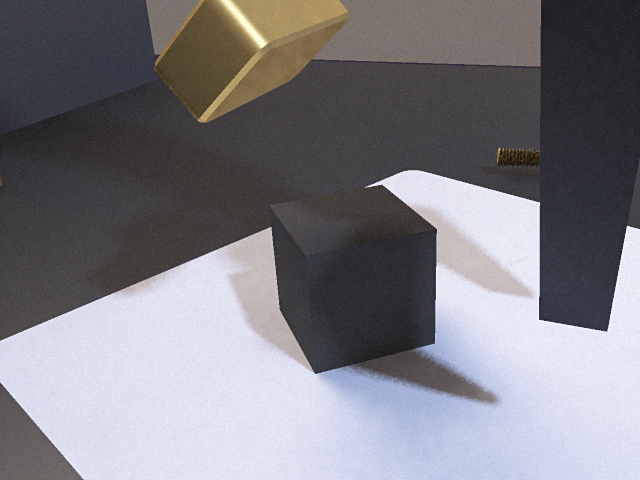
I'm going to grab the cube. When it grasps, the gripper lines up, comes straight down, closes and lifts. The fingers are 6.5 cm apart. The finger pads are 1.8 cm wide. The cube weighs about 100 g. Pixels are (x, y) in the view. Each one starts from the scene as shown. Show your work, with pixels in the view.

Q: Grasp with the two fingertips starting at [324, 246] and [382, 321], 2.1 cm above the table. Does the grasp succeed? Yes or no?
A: Way in: clear.
The fingers overlap it by 2.7 cm from their tips.
Width at the pads: 4.8 cm
Once gripped, the pads press on it head-on.
Weight: about 100 g
Center of mass: [350, 273], 0.1 cm horizontally from the middle of where it's gripped
The pads can hold that.
Answer: Yes

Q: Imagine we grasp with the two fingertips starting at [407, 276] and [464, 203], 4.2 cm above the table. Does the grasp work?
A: Way in: clear.
The fingers overlap it by 0.7 cm from their tips.
They meet a corner or a slope.
That's too steep for friction to hold.
Answer: No

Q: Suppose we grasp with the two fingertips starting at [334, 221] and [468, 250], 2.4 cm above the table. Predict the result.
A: Way in: clear.
The fingers overlap it by 2.5 cm from their tips.
They meet a corner or a slope.
That's too steep for friction to hold.
Answer: It slips out as the fingers close.

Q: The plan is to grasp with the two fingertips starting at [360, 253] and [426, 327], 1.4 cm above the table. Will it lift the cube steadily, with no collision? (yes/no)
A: Way in: clear.
The fingers overlap it by 3.4 cm from their tips.
Width at the pads: 4.8 cm
Once gripped, the pads press on it head-on.
Weight: about 100 g
Center of mass: [350, 273], 2.0 cm horizontally from the middle of where it's gripped
The pads can hold that.
Answer: yes

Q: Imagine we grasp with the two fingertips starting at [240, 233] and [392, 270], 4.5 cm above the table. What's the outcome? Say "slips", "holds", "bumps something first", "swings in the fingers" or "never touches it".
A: Way in: clear.
The fingers overlap it by 0.4 cm from their tips.
They meet a corner or a slope.
That's too steep for friction to hold.
Answer: slips

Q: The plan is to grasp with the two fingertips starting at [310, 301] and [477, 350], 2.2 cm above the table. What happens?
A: Way in: a finger hits the cube at [296, 243].
Answer: A finger hits the cube on the way in.
